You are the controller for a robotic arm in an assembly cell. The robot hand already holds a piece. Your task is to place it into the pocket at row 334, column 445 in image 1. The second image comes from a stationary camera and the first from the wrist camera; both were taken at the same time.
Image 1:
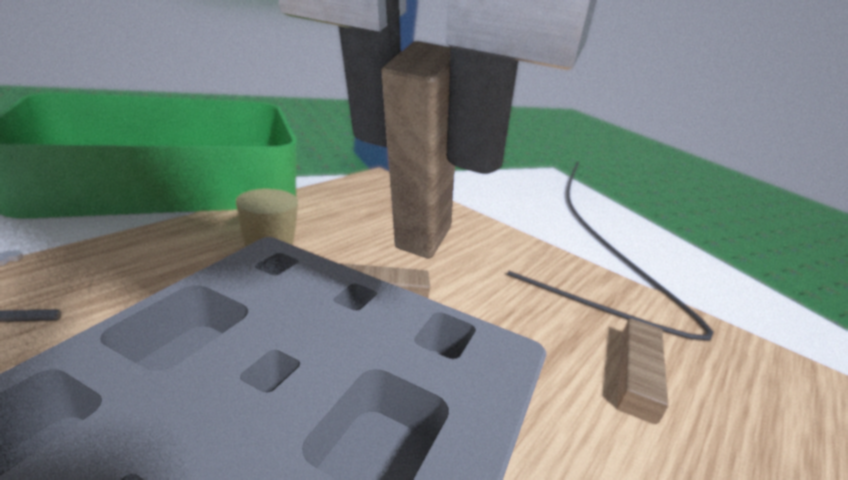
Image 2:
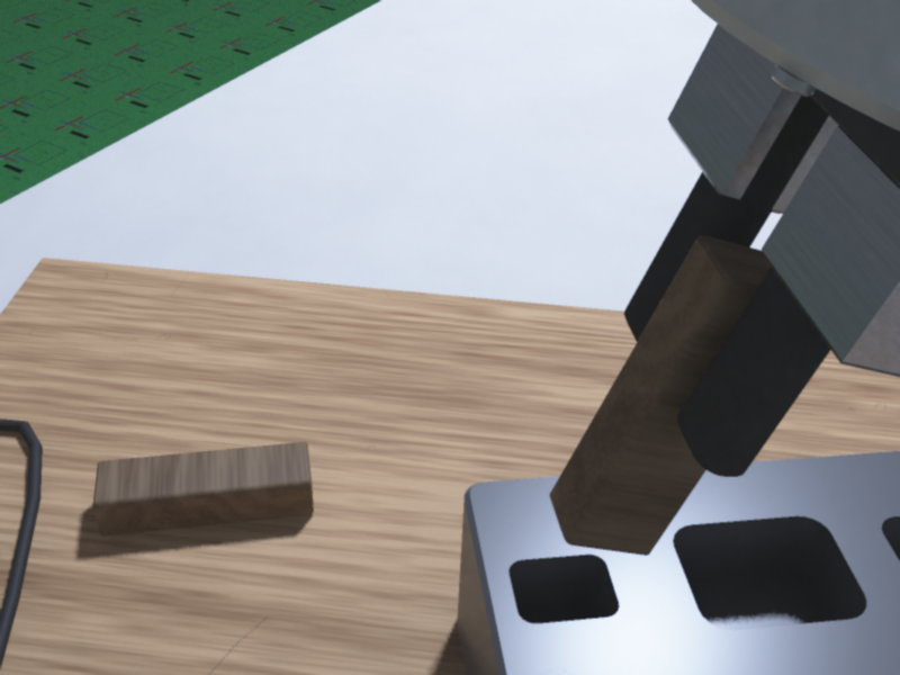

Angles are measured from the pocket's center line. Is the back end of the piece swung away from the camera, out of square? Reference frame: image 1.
No
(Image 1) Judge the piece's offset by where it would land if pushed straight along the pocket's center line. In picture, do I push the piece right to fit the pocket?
Yes
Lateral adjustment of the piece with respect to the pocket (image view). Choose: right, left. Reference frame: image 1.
Right
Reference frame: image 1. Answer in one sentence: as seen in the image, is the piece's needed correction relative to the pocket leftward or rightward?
Its needed correction is rightward.
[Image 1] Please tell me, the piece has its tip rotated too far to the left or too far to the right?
Too far to the right.
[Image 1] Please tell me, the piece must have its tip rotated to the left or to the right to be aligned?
To the left.
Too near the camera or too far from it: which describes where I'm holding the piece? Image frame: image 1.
Too far from it.
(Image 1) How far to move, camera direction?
4.0 mm toward the camera.
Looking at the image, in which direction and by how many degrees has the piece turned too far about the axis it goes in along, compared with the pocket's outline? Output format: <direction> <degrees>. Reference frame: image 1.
counterclockwise 2
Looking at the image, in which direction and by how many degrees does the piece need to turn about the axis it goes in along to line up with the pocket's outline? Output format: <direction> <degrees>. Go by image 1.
clockwise 2
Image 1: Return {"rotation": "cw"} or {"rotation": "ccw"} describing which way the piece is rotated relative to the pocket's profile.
{"rotation": "ccw"}
